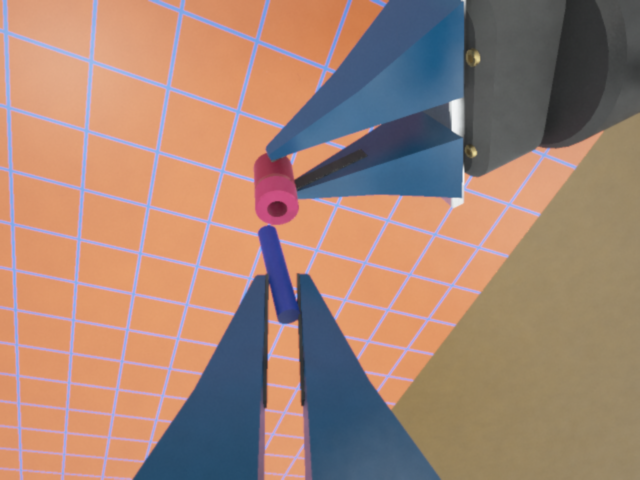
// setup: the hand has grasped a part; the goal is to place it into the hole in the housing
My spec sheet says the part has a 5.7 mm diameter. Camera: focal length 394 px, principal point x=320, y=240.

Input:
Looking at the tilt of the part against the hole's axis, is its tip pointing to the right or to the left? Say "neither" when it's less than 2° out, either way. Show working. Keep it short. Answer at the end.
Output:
Tip at x=267, y=232
30 mm back along its center line: x=287, y=312
If it were straight, that would be at x=273, y=314
The difference has a component of 14.9 px to the right
At about 4.13 px/mm, that's 14.9 / 4.13 = 3.6 mm
Its rear end leans asin(3.6 / 30) = 7° that way, so its tip points to the left
Answer: Left
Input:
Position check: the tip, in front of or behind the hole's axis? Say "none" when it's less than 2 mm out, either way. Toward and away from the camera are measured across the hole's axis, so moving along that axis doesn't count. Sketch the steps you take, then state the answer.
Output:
Tip at x=267, y=232, hole at x=277, y=209
Gap along the axis ≈ 6.0 mm
Pushed straight in, it lands at x=266, y=219
Its miss has a component of 9.7 px away from the viewer
Scale that way ≈ 2.55 px/mm
Offset = 9.7 / 2.55 = 3.8 mm
Answer: Behind
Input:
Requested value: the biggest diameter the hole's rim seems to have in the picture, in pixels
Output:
21 px
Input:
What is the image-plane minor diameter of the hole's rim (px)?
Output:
16 px
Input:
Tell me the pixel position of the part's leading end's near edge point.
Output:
x=266, y=225
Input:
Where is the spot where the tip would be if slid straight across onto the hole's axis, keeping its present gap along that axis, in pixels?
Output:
x=278, y=221
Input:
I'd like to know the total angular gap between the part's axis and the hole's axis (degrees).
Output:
7°
